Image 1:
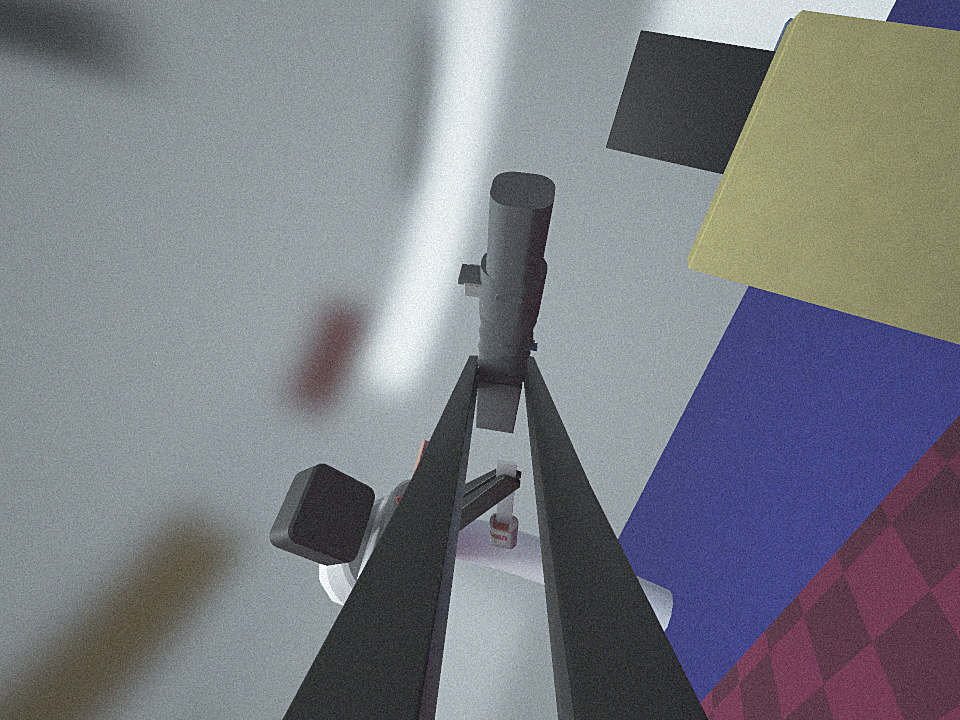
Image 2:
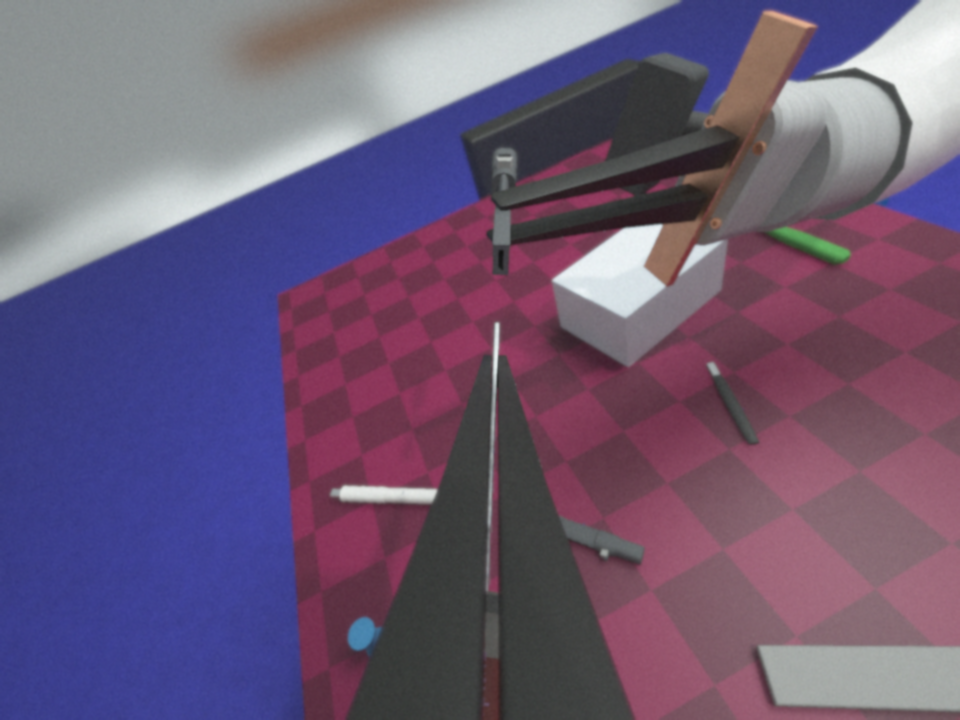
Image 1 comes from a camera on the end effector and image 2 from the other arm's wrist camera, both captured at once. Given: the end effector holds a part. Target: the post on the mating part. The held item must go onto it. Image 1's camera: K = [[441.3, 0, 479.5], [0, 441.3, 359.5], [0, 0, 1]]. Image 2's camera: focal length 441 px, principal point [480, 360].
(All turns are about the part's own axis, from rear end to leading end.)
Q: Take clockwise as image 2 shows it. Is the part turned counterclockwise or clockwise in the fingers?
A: counterclockwise
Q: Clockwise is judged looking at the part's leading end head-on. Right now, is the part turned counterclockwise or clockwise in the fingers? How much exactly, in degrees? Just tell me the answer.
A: counterclockwise, 7 deg
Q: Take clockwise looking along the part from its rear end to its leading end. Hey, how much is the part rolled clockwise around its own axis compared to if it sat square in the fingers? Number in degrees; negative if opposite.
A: 7
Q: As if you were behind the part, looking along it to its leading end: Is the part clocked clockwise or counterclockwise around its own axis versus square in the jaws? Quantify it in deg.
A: clockwise, 7 deg
